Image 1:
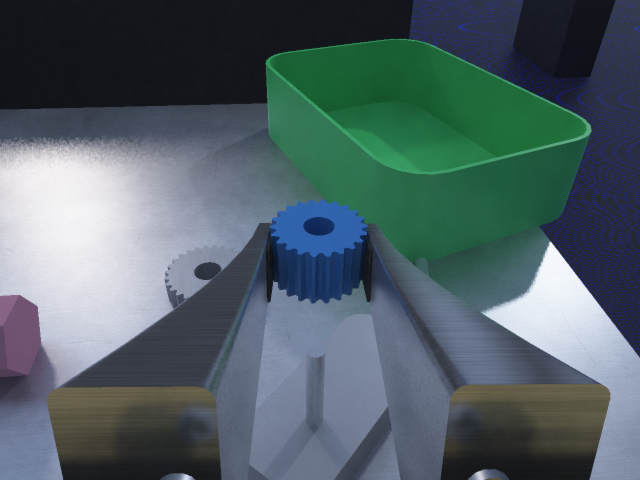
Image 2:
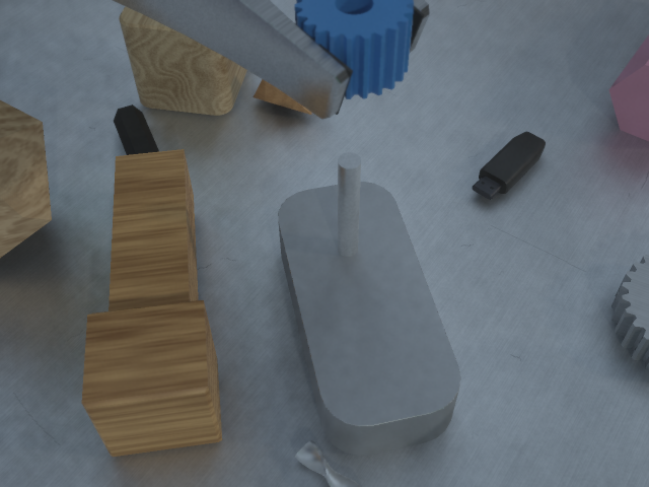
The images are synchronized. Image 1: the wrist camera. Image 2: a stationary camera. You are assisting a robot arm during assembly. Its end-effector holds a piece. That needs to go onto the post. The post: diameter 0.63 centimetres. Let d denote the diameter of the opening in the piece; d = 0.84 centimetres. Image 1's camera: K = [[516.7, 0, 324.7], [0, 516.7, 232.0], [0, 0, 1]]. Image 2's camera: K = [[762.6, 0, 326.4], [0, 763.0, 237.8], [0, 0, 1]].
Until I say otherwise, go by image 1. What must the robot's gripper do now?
It's lined up and straight, so guide it straight on.
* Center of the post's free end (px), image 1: (315, 349)
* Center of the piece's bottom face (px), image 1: (318, 271)
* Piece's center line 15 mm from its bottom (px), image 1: (318, 228)
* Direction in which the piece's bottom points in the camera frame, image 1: [-0.02, 0.80, 0.60]
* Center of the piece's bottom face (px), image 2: (352, 63)
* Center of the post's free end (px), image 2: (349, 160)
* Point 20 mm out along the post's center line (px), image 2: (350, 102)
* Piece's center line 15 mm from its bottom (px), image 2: (354, 7)
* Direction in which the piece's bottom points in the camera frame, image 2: [0.01, 0.64, 0.77]
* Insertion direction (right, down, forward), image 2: [0.01, 0.63, 0.77]
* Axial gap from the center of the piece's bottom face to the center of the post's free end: 32.5 mm
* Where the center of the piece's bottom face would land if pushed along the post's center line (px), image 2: (350, 162)
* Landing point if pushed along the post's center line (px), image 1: (316, 348)
